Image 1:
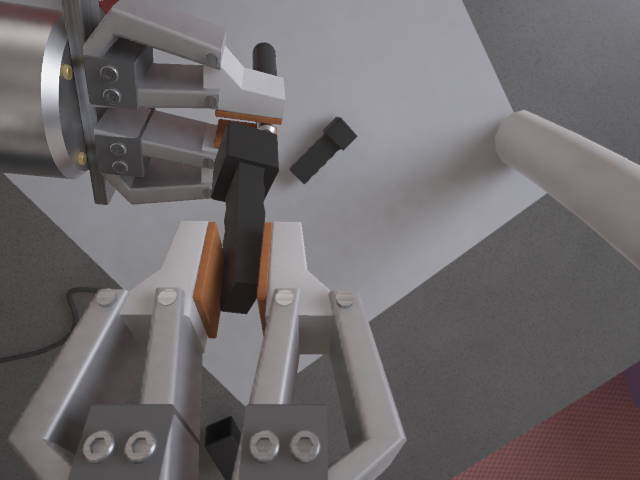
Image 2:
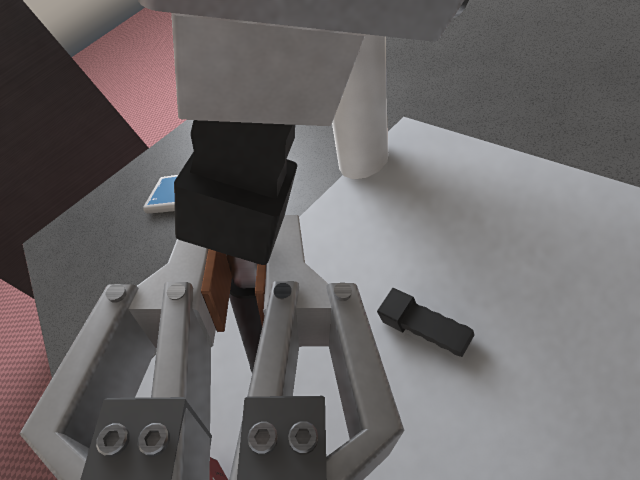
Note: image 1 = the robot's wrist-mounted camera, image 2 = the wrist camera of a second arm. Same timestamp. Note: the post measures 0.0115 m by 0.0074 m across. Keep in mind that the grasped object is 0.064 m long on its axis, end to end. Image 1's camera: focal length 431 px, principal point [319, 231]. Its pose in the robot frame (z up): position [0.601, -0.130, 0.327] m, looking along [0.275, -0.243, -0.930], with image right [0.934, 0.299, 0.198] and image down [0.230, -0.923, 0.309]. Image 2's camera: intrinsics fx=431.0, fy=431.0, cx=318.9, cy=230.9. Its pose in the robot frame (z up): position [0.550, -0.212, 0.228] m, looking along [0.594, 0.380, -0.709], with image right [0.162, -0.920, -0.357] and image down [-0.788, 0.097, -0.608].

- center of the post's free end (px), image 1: [266, 139]
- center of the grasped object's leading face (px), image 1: [244, 150]
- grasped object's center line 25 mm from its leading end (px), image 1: [243, 198]
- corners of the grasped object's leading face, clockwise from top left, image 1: [228, 120], [278, 134], [259, 176], [213, 165]
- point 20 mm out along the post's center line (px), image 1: [267, 165]
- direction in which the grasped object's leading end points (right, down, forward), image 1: [-0.09, -0.79, 0.61]
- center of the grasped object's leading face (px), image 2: [233, 225]
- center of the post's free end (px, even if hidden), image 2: [239, 224]
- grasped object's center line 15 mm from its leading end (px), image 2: [238, 182]
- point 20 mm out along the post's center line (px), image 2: [228, 172]
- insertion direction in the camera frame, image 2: [-0.01, 0.63, 0.78]
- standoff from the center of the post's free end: 9.5 mm
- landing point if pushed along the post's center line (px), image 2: [238, 247]
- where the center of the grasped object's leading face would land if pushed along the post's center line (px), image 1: [245, 138]
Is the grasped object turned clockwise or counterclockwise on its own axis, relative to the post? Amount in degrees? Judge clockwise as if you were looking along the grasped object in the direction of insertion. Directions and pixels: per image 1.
15° clockwise
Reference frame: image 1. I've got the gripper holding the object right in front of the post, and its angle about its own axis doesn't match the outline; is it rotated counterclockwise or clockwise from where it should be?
It's rotated 15° clockwise from where it should be.
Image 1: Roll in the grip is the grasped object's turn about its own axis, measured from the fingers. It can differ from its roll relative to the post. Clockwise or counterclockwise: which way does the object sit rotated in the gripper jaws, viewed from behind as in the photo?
Clockwise
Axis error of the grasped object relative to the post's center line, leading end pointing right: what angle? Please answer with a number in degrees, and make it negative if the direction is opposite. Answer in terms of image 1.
-1
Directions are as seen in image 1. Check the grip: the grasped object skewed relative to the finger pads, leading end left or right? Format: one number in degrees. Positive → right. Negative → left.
-5
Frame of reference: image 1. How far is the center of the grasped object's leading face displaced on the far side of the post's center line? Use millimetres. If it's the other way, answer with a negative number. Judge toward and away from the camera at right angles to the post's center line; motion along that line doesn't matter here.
-0.1
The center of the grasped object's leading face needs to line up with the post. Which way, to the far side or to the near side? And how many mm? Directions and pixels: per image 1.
0.1 mm to the far side
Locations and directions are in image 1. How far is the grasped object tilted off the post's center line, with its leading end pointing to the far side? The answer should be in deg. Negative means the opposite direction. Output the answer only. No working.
-13
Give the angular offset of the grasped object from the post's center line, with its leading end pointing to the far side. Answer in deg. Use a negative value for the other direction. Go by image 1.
-13
